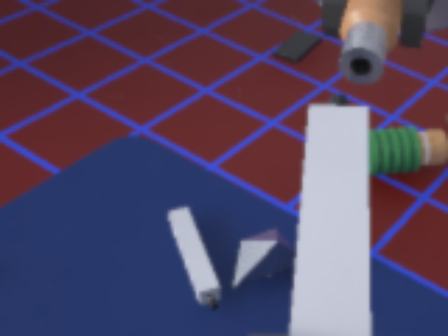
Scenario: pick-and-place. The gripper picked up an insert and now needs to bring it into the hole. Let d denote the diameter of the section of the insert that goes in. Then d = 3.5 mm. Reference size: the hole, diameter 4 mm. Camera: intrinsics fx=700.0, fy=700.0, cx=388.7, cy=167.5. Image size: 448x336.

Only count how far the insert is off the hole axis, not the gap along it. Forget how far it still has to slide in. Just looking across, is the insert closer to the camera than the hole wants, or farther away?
farther away
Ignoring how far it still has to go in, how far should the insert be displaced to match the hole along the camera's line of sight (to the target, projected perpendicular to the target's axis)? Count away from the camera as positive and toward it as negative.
-3 mm
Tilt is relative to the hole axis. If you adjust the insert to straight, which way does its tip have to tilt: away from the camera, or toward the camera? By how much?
Toward the camera, 4 degrees
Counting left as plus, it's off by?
2 mm
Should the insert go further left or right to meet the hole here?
right
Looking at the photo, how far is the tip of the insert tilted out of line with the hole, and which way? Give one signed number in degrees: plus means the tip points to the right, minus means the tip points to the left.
-8°
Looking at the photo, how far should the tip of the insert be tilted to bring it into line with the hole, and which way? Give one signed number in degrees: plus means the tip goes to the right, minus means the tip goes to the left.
8°
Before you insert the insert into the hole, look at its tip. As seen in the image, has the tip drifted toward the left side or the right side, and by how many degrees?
The left side, 8 degrees
